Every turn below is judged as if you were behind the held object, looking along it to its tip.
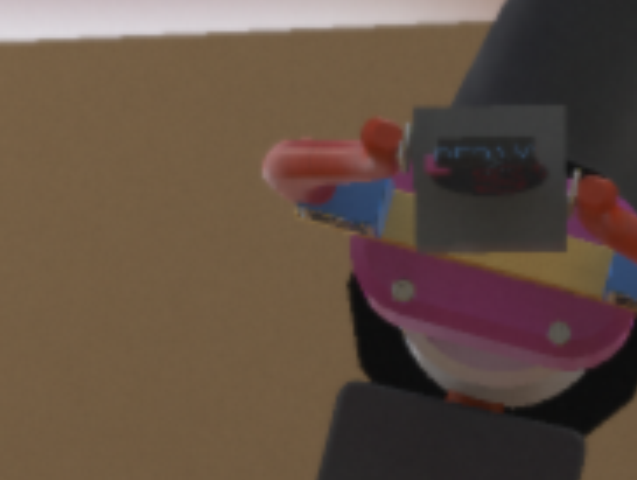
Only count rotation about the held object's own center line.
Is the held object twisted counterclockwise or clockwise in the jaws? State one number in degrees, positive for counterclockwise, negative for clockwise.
-16

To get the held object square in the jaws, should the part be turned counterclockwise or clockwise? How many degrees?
counterclockwise, 16 degrees
